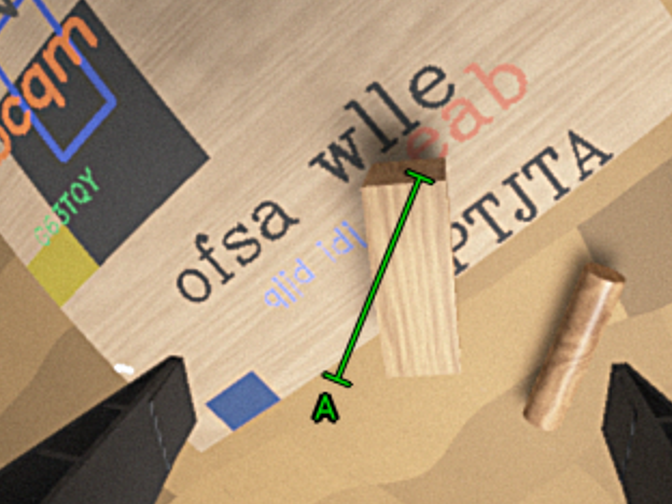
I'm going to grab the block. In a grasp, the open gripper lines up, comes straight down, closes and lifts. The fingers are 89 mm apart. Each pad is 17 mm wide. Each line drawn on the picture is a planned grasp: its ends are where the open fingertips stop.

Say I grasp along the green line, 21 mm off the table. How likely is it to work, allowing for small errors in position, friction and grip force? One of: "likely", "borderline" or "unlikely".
unlikely
